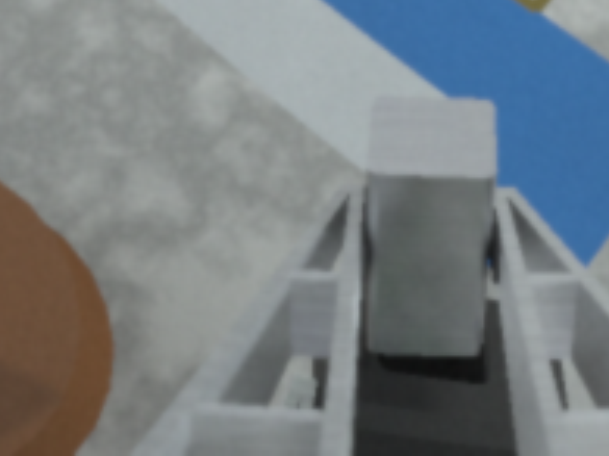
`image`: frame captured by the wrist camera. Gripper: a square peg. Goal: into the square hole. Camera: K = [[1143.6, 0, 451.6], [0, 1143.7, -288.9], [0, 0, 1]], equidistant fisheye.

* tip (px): (425, 314)
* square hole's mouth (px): (432, 335)
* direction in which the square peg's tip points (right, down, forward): [-0.04, 0.95, 0.31]
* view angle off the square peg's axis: 42°
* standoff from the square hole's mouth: 7 mm
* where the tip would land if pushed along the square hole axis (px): (410, 349)
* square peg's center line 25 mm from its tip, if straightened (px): (483, 169)
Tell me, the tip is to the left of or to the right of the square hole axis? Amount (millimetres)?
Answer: left, 2 mm
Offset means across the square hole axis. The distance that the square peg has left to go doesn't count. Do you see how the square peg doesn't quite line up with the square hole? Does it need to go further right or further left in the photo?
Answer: It needs to go further right.
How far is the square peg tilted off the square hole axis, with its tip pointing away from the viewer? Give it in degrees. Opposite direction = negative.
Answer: +5
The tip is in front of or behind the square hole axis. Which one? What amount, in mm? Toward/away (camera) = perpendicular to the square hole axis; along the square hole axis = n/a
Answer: in front, 4 mm
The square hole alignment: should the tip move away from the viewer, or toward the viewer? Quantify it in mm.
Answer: away, 4 mm
